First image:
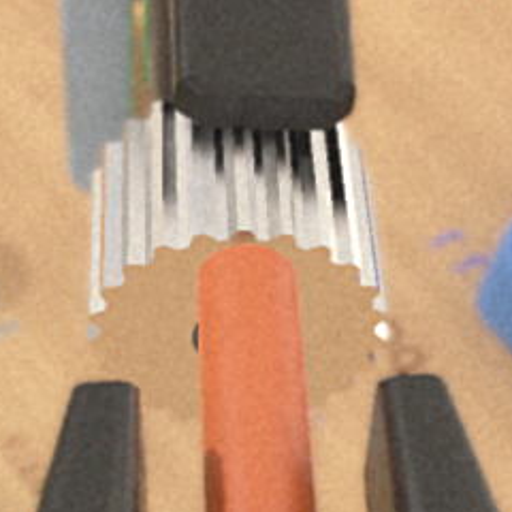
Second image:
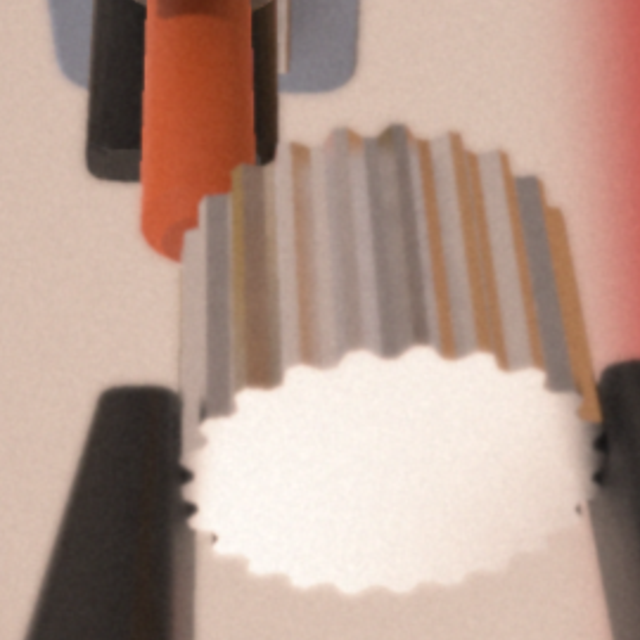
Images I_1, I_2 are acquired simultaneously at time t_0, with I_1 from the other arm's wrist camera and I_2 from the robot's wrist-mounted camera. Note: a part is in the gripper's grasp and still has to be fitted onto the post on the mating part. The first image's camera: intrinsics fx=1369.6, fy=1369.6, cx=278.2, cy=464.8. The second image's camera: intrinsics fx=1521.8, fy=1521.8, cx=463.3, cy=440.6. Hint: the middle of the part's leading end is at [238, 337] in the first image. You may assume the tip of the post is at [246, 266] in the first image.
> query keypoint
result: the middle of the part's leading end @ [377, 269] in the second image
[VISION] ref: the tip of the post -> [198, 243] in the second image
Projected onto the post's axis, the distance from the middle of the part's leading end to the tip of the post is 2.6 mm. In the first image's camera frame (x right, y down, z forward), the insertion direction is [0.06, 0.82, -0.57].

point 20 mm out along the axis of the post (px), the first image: [235, 88]
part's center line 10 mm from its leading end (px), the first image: [233, 248]
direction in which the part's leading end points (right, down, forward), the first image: [0.06, 0.82, -0.57]
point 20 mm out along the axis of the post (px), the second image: [197, 506]
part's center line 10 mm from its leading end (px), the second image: [388, 394]
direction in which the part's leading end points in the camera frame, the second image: [-0.10, -0.81, 0.58]
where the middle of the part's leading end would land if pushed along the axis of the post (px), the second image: [374, 238]
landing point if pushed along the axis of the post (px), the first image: [239, 362]

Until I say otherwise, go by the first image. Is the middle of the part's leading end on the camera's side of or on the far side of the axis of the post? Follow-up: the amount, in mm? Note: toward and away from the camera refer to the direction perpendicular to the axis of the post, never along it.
11.1 mm to the far side

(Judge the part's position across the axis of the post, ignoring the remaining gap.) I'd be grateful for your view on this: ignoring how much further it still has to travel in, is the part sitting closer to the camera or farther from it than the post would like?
farther
